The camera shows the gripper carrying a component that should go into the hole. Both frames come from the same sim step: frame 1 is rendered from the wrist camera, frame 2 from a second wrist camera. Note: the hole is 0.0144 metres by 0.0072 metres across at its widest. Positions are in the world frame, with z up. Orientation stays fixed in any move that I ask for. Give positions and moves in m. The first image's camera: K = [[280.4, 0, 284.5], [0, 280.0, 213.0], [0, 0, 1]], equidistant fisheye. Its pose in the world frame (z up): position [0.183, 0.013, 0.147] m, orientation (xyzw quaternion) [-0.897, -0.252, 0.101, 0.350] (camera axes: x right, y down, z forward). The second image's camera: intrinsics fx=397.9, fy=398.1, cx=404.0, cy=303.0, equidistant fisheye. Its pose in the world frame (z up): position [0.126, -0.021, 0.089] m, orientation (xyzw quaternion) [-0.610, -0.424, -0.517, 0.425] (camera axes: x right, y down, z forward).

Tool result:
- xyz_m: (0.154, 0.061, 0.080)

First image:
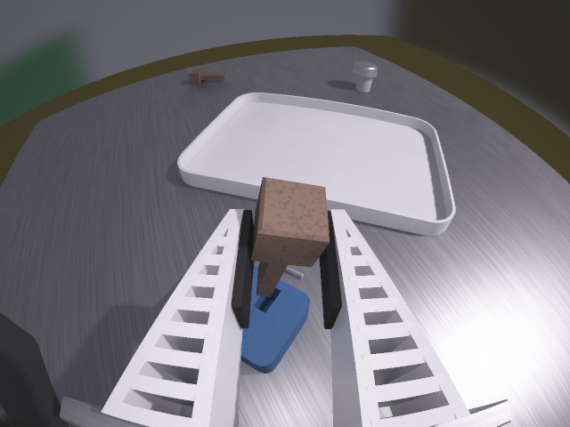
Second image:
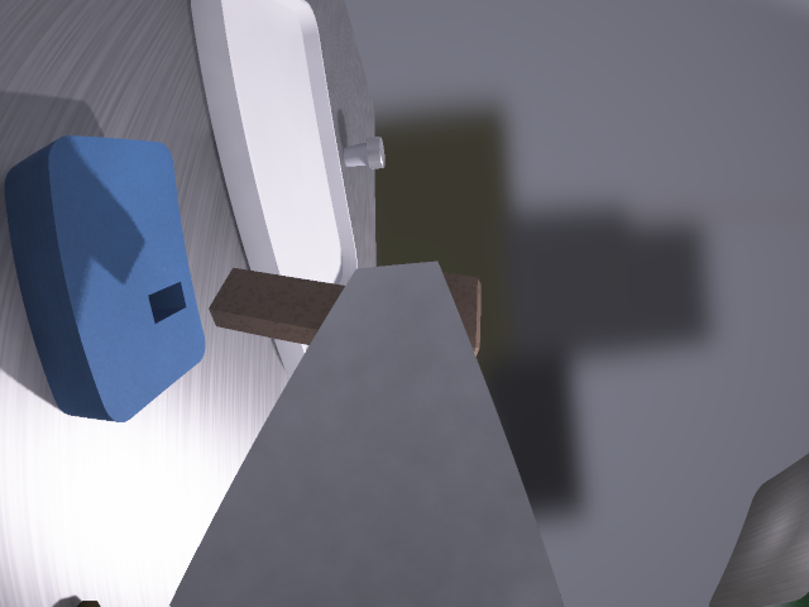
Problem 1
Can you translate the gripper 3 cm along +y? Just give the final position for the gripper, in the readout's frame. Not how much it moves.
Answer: (0.154, 0.091, 0.080)

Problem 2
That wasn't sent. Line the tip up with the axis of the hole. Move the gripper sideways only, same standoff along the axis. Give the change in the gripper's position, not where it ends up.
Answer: (0.000, 0.001, 0.000)
